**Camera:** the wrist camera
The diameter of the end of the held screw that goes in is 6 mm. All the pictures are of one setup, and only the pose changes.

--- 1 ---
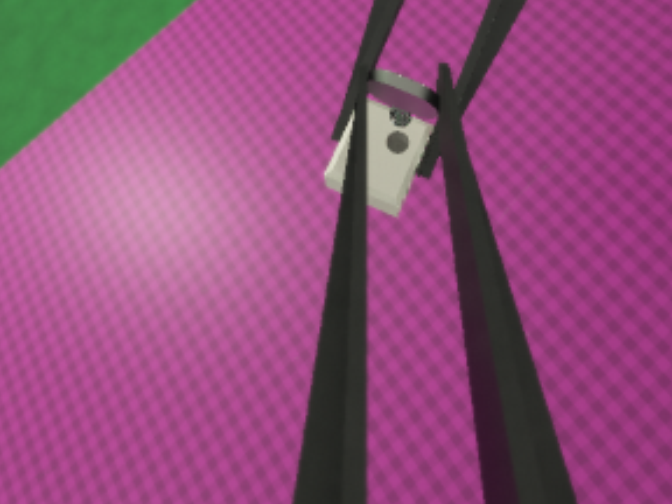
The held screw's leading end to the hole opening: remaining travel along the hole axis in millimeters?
23.0 mm

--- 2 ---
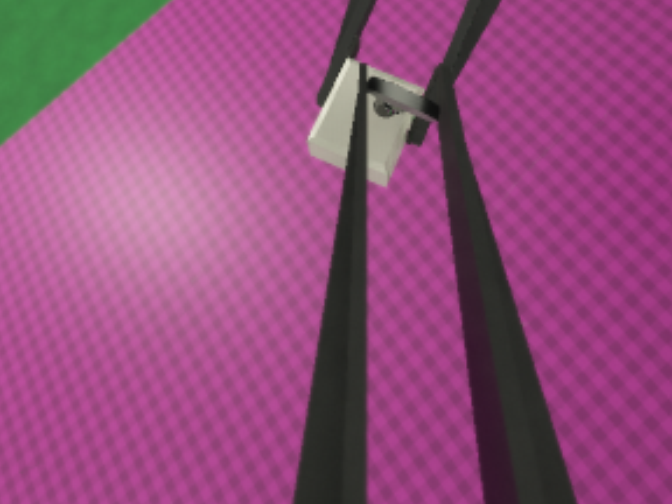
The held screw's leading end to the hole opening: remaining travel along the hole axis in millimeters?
3.4 mm

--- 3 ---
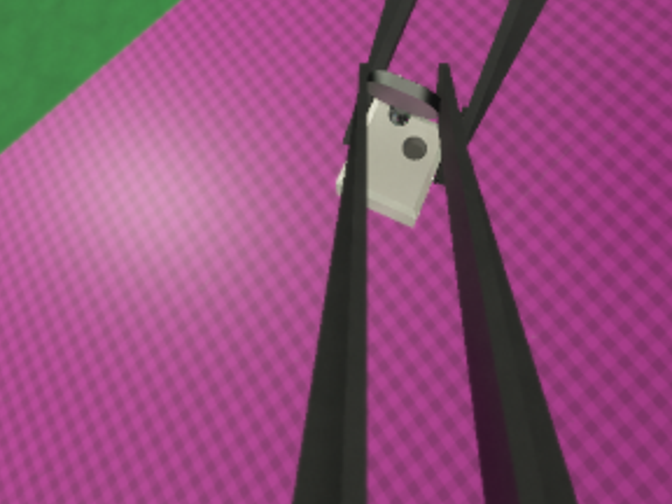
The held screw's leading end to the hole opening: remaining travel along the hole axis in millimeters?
8.5 mm
